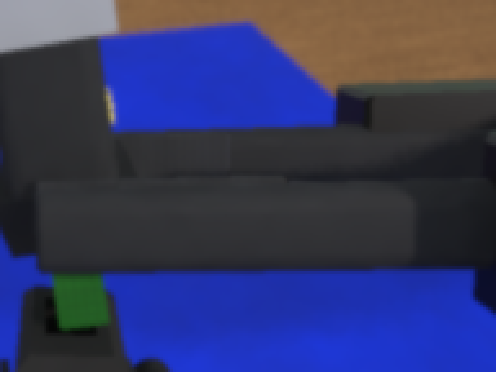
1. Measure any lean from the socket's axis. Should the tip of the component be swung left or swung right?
It should be swung left.

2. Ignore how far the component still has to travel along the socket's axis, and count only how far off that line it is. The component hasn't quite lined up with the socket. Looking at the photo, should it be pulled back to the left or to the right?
It should be pulled back to the left.

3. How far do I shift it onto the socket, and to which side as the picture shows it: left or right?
2.2 mm to the left

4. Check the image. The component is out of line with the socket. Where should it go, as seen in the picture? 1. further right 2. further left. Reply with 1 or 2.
2
